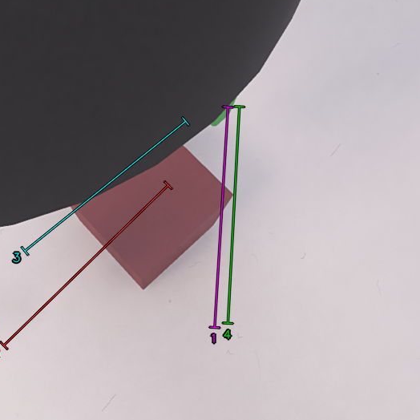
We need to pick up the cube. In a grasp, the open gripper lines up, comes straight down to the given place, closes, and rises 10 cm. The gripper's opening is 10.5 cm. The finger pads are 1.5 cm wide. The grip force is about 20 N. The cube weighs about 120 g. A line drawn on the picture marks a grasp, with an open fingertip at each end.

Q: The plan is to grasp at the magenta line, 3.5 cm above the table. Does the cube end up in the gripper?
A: No
